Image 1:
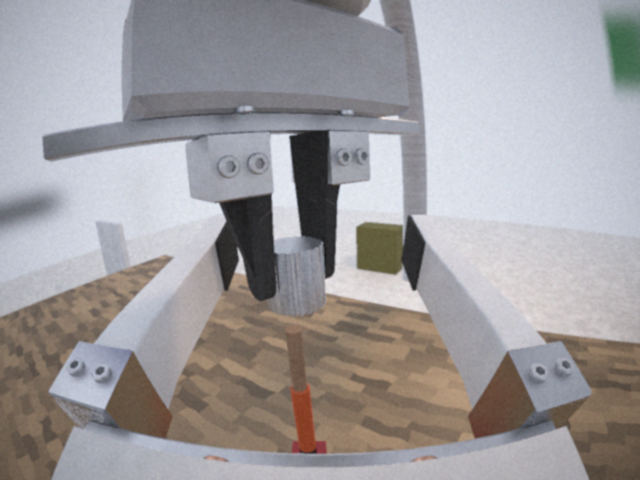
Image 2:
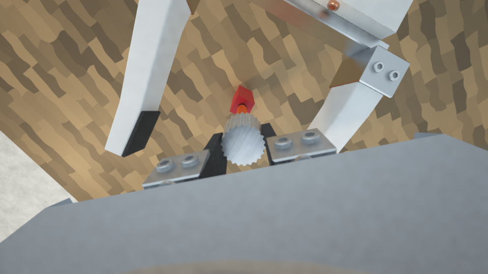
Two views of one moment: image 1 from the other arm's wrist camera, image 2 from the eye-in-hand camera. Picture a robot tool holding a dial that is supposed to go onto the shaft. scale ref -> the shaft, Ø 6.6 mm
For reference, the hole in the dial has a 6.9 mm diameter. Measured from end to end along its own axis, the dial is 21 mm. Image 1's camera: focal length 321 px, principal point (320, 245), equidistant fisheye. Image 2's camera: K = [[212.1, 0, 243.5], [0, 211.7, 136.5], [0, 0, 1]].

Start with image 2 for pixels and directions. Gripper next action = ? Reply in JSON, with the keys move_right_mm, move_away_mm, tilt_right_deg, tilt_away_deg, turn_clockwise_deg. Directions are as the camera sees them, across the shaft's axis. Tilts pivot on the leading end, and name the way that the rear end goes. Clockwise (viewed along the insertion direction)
{"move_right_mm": -1.2, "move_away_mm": 11.6, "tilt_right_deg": 0, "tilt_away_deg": 0, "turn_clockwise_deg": 0}
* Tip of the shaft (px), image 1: (293, 329)
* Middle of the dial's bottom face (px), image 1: (297, 302)
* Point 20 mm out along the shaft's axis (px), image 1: (288, 282)
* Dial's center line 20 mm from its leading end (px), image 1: (292, 245)
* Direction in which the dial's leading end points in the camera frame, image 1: [0.06, 0.96, 0.28]
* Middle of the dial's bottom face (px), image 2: (243, 130)
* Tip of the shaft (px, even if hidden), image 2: (240, 138)
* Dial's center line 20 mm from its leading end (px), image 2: (243, 145)
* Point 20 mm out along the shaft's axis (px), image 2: (240, 152)
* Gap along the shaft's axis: 17.2 mm
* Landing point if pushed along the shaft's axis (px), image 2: (243, 120)
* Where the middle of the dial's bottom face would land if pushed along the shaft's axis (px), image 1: (301, 344)
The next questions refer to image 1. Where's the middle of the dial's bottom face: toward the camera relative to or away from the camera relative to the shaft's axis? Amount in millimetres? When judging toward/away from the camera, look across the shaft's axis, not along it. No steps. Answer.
Toward, 11.4 mm
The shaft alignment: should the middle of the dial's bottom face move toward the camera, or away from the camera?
Away
